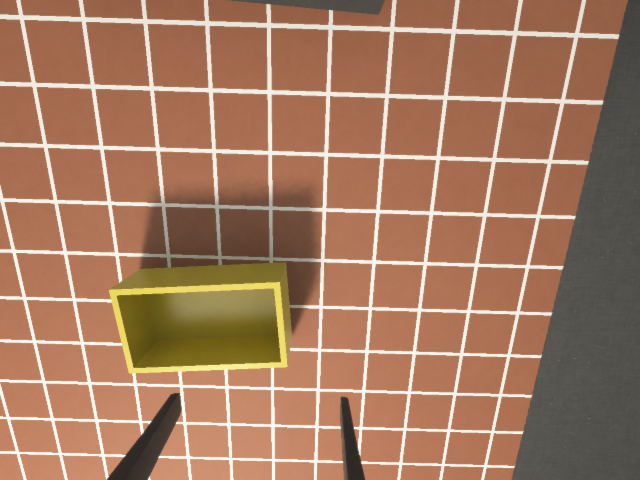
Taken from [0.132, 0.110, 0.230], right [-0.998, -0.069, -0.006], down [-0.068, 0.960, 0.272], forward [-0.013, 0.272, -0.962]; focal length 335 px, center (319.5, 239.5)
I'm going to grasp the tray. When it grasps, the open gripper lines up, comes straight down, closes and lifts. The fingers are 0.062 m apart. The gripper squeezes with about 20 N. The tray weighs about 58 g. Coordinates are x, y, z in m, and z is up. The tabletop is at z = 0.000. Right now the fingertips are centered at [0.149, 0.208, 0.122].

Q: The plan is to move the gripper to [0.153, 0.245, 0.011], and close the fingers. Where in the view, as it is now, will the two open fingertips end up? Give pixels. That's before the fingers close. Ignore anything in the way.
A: [238, 331] and [322, 333]

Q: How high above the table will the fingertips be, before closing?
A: 0.011 m

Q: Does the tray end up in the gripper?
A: Yes
